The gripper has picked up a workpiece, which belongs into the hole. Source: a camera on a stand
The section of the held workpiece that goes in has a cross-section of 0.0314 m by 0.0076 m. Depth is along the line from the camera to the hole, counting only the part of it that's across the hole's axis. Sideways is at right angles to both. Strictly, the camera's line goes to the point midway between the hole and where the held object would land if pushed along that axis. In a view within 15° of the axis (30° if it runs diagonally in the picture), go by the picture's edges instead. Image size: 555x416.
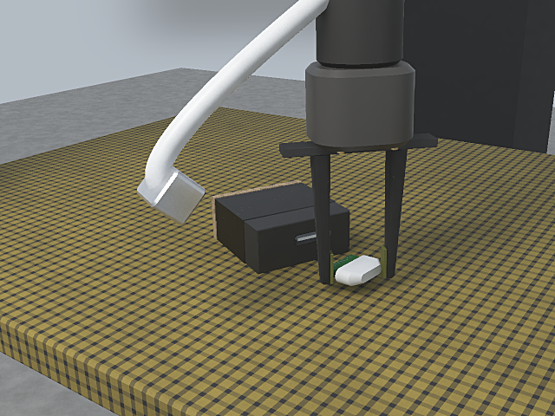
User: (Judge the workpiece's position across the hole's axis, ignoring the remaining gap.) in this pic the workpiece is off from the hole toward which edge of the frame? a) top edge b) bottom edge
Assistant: b

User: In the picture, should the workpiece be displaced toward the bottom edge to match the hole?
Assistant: No

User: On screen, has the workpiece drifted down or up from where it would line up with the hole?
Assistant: Down

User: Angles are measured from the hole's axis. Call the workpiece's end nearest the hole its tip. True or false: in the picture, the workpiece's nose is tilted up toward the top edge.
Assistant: False

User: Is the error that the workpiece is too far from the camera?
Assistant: Yes

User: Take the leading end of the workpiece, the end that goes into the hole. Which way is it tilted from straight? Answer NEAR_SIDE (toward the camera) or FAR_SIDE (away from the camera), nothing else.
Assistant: NEAR_SIDE

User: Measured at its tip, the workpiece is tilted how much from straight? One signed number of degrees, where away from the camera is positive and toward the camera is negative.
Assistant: -13°
